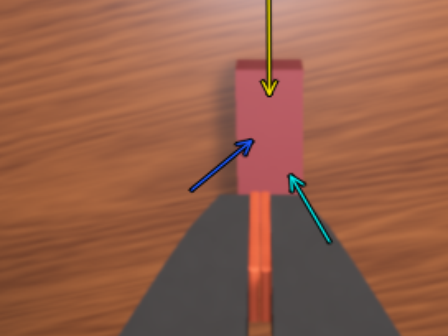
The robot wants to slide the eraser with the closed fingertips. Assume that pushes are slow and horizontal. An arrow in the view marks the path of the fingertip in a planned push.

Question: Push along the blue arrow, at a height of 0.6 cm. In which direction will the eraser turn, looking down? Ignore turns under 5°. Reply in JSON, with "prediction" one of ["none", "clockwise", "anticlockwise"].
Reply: {"prediction": "none"}
